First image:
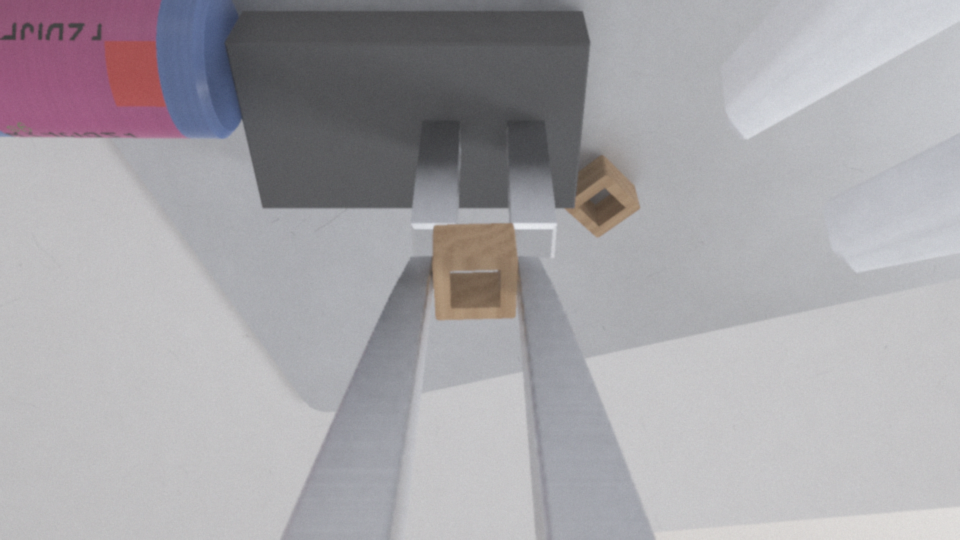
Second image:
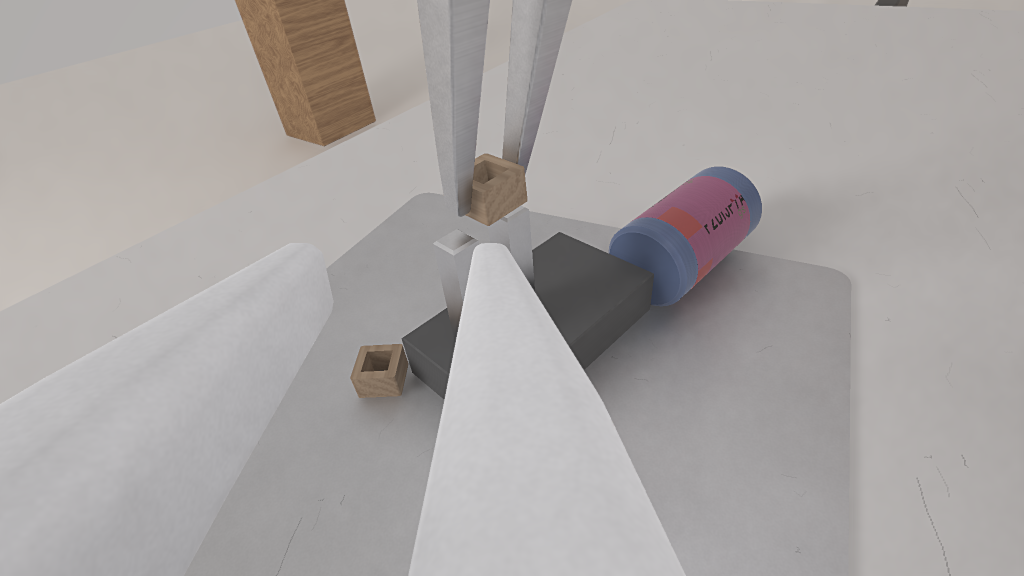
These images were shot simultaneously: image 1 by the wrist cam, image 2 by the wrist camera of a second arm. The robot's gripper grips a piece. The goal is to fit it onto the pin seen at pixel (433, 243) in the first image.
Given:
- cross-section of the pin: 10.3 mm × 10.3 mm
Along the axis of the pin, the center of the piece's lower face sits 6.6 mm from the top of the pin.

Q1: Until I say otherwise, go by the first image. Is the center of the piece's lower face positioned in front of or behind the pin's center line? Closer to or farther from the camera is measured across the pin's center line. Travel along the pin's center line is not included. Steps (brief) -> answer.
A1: The first image: leading end at (473, 254), pin at (433, 243)
The second image: leading end at (489, 205), pin at (507, 208)
Let g be the gap along the axis, d the offset away from the first image's camera, and s the offset to the right in the first image
s ≈ 9.1 mm
In the first image it looks 1.7 mm out along the axis: 0.63 g + 0.78 d - 0.03 s = 1.7
In the second image it looks 1.7 mm out along the axis: 0.86 g + 0.4 d - 0.31 s = 1.7
Solving: g = 6.5 mm, d = -2.7 mm
Answer: In front
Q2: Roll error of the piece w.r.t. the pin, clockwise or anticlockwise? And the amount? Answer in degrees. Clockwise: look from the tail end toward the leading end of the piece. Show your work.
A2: Across its leading end, its midline runs from (434, 255) to (513, 253)
Matched to the pin, that would run from (434, 255) to (513, 253)
So it's rolled about 0°
Answer: 0°
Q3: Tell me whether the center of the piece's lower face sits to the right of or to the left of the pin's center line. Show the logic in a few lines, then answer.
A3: Leading end at (473, 254), pin at (433, 243)
Gap along the axis ≈ 6.6 mm
Pushed straight on, it lands at (474, 235)
Its miss has a component of 39.8 px to the right
Scale that way ≈ 4.36 px/mm
Offset = 39.8 / 4.36 = 9.1 mm
Answer: Right
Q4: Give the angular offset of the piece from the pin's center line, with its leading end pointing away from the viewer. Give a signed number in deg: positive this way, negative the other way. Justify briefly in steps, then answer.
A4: If it were straight, the piece would be seen about 40° from end-on
It's seen about 40° from end-on
Its tail end leans 40 - 40 = 0°
Answer: 0
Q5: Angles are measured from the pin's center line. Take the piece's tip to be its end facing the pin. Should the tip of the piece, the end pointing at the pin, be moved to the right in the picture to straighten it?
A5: Yes
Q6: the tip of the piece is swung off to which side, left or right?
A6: left
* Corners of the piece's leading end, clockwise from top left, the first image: (432, 223), (514, 221), (512, 282), (435, 284)
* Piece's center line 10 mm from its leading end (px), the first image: (475, 284)
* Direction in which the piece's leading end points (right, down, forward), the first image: [-0.04, -0.66, 0.75]
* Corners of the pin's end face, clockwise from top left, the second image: (489, 210), (507, 199), (525, 207), (507, 218)
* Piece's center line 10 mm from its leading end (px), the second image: (485, 176)
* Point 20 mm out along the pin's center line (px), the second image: (501, 152)
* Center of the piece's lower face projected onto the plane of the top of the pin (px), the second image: (492, 223)
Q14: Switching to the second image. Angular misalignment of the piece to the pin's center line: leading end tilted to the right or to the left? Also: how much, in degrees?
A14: 2° right
